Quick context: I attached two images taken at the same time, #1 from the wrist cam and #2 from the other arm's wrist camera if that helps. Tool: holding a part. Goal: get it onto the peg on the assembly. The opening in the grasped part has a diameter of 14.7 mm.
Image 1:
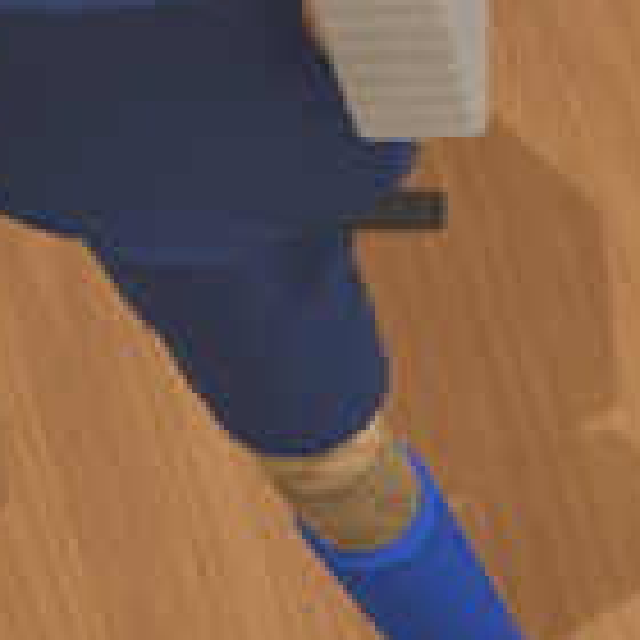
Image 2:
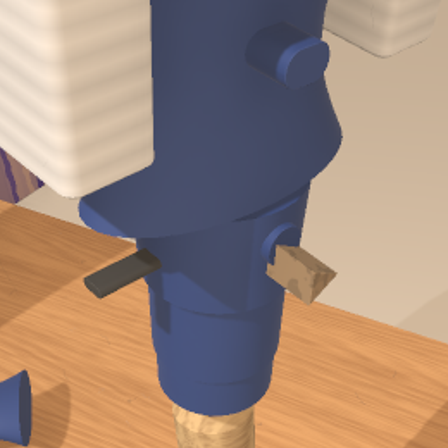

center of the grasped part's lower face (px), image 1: (297, 377)
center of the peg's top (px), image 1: (309, 420)
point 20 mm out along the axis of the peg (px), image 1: (253, 339)
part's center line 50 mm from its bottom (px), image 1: (129, 35)
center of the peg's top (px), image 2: (212, 395)
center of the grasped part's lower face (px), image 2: (214, 372)
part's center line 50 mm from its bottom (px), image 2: (222, 45)
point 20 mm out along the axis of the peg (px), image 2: (203, 297)
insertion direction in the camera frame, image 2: [0.03, 0.69, 0.72]
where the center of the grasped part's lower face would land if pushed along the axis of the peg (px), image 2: (217, 402)
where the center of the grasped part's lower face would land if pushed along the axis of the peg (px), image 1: (314, 403)

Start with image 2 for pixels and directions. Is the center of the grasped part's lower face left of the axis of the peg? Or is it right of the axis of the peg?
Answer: right

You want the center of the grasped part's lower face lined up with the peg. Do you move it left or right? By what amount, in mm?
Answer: left, 1 mm

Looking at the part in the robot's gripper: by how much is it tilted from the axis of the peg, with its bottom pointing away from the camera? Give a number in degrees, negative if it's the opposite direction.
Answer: +6

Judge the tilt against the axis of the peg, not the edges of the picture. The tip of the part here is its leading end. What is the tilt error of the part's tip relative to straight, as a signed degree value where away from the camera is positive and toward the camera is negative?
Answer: +6°

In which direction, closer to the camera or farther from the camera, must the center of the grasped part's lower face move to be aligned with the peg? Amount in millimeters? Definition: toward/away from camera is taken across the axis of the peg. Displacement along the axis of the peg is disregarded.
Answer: farther, 2 mm

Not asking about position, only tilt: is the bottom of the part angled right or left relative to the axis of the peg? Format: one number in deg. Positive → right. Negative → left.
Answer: -4

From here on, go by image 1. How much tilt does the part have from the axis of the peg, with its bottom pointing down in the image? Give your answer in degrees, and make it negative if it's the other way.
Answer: +7
